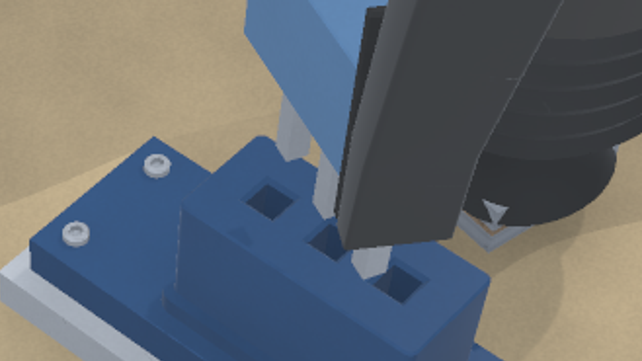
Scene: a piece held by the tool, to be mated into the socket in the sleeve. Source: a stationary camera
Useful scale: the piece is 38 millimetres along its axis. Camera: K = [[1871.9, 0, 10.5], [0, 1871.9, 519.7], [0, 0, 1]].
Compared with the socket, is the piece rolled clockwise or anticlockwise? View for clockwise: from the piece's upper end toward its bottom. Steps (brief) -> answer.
Across its bottom, its midline runs from (318, 210) to (340, 203)
Matched to the socket, that would run from (321, 214) to (337, 200)
So it's rolled about 25° clockwise
Answer: clockwise
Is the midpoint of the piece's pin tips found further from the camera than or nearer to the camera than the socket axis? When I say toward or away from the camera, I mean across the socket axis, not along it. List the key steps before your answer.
Bottom at (329, 207), socket at (333, 239)
Gap along the axis ≈ 10.0 mm
Pushed straight in, it lands at (321, 253)
Its miss has a component of 15.4 px nearer to the camera
Scale that way ≈ 5.13 px/mm
Offset = 15.4 / 5.13 = 3.0 mm
Answer: nearer
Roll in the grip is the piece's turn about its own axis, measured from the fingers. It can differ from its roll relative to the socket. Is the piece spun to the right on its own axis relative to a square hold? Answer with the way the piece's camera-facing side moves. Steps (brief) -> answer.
Across its bottom, its midline runs from (318, 210) to (340, 203)
Square in the fingers, that would run from (317, 208) to (341, 205)
So it's rolled about 15° to the right
Answer: yes
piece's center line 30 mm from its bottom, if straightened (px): (355, 49)
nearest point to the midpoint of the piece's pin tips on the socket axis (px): (341, 192)
